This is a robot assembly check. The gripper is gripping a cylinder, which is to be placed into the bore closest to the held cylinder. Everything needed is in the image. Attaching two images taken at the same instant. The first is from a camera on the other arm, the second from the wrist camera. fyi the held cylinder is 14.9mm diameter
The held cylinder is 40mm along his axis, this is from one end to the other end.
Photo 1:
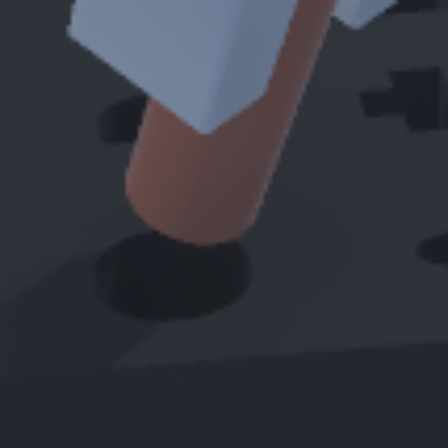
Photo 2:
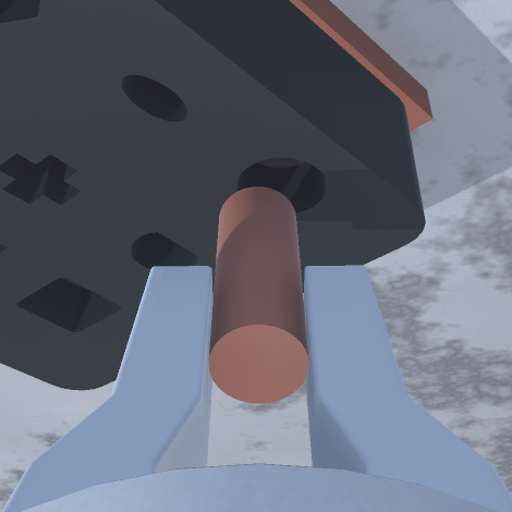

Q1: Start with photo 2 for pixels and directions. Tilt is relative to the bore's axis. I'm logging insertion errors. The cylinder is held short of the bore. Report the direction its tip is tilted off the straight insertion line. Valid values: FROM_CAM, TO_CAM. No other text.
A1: FROM_CAM
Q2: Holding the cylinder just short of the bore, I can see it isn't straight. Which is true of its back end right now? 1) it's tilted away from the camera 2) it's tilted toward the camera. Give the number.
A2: 2
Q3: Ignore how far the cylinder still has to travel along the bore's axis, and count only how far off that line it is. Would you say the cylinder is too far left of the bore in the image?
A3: Yes
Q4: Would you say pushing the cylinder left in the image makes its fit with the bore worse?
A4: Yes
